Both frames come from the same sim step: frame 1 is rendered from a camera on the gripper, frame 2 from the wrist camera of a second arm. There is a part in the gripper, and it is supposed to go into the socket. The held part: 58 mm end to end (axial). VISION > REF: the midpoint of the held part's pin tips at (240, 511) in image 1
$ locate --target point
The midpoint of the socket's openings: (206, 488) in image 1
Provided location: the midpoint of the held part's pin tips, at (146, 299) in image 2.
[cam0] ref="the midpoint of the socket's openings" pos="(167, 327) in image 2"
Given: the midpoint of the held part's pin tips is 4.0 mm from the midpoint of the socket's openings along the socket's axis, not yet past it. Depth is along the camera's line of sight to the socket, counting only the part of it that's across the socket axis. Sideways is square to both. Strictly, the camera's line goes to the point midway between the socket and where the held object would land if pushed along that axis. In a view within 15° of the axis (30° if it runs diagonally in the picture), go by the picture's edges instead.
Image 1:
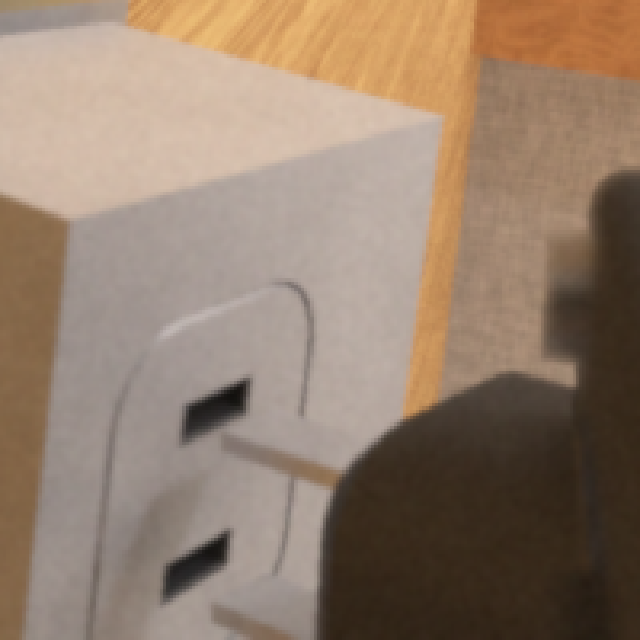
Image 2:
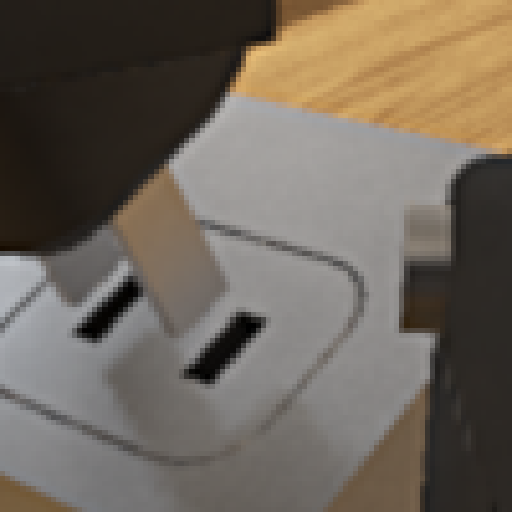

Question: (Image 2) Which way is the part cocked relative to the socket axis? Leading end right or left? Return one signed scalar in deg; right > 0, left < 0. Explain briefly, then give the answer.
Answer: Leading end at (146, 299)
20 mm back along its center line: (40, 104)
If it were straight, that would be at (65, 102)
The difference has a component of 23.5 px left
At about 13.42 px/mm, that's 23.5 / 13.42 = 1.8 mm
Its back end leans asin(1.8 / 20) = 5° that way, so its leading end points right
So: +5
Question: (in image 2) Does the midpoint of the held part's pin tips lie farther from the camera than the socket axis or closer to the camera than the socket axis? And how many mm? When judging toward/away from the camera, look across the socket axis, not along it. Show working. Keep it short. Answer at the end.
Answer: Image 2: leading end at (146, 299), socket at (167, 327)
Image 1: leading end at (240, 511), socket at (206, 488)
Let g be the gap along the axis, d the offset away from image 2's camera, and s the offset to the right in image 2
s ≈ -0.7 mm
In image 2 it looks 2.7 mm out along the axis: 0.77 g + 0.63 d = 2.7
In image 1 it looks 0.5 mm across the axis (down is positive): -1.0 d + 0.04 s = 0.5
Solving: g = 3.9 mm, d = -0.5 mm
So: Closer, 0.5 mm
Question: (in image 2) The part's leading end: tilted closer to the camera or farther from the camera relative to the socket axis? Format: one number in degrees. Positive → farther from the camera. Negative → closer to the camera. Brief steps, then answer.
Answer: If it were straight, the part would be seen about 52° from end-on
It's seen about 56° from end-on
Its back end leans 56 - 52 = 4° farther from the camera, so its leading end points closer to the camera
So: -4
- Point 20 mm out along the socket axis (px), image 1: (424, 591)
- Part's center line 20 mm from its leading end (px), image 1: (463, 594)
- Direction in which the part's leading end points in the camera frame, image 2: [0.36, 0.79, 0.50]
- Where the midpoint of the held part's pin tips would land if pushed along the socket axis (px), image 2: (161, 334)
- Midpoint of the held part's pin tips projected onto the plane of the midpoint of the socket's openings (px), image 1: (199, 492)
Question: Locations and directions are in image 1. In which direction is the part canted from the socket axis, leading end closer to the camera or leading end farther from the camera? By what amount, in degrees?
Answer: Farther, 5 deg
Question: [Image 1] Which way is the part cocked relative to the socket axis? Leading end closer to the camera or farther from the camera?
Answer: Farther
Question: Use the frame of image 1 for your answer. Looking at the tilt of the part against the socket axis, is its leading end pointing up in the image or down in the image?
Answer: Down
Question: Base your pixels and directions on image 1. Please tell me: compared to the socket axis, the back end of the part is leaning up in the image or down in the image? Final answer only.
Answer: Up
